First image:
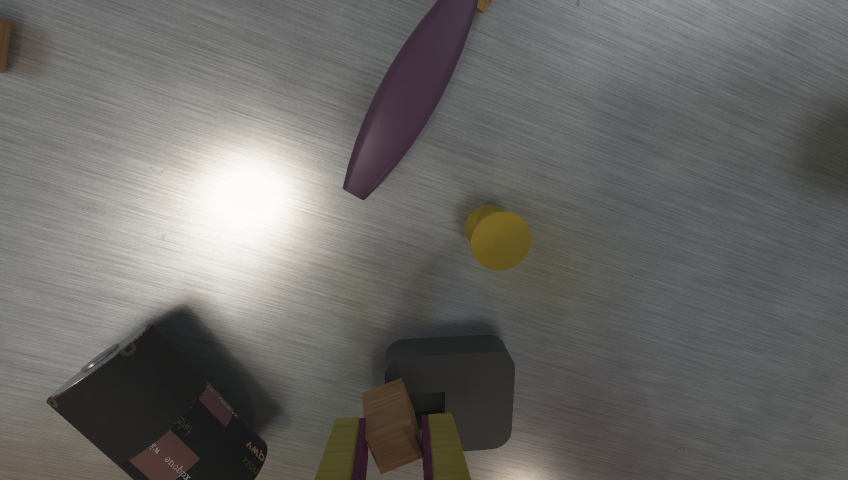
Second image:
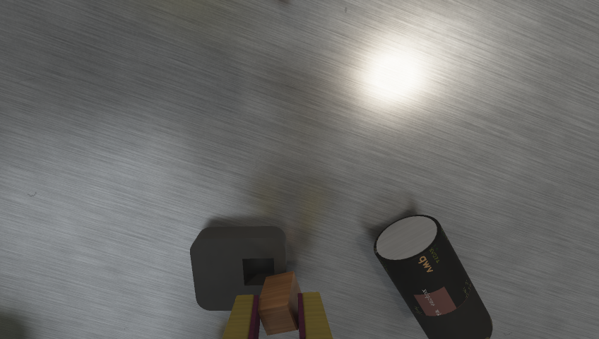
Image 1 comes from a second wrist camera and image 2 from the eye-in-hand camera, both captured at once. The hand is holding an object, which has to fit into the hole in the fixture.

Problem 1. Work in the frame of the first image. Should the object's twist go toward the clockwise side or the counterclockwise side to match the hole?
clockwise

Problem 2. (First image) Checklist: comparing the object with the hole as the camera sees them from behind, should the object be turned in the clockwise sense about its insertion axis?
Yes

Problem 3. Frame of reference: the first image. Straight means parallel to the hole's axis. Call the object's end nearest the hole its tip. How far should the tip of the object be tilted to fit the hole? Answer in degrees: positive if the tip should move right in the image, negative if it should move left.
+6°

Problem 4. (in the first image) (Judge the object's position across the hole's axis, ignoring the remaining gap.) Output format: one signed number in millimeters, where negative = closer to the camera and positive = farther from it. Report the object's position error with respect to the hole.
-7

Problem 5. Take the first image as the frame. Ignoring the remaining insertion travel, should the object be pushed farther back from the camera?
Yes.

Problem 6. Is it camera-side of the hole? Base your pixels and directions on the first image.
Yes.

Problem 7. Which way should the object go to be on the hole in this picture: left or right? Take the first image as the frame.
right

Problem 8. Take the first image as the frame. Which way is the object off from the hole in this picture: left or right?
left

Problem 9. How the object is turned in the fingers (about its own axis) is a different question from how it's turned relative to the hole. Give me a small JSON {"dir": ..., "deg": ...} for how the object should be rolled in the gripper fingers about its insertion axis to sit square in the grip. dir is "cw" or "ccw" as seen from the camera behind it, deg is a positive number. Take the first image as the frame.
{"dir": "cw", "deg": 16}
